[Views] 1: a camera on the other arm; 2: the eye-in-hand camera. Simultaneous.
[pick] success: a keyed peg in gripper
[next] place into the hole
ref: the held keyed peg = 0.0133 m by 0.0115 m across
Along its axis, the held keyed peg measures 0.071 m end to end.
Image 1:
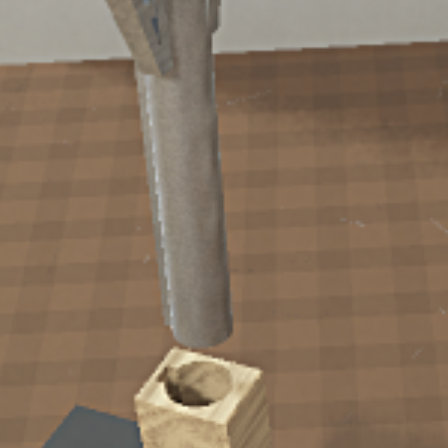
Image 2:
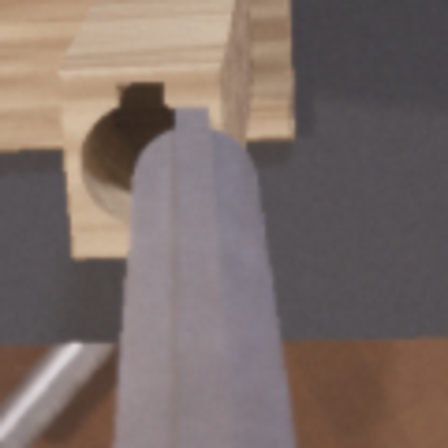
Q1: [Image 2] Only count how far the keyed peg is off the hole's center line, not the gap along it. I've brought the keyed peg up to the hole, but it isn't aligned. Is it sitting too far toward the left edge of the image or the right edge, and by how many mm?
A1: The right edge, 4.9 mm
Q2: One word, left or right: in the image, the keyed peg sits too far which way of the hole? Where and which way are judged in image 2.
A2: right
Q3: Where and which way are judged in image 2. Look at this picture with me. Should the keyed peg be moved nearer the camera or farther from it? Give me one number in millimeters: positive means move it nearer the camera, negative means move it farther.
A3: -2.3 mm
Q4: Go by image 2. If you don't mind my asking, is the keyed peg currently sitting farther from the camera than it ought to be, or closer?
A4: closer
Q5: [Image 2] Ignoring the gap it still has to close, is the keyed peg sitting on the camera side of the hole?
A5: Yes
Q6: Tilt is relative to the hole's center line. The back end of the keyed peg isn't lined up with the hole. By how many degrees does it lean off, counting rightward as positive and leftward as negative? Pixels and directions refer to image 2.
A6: +4°
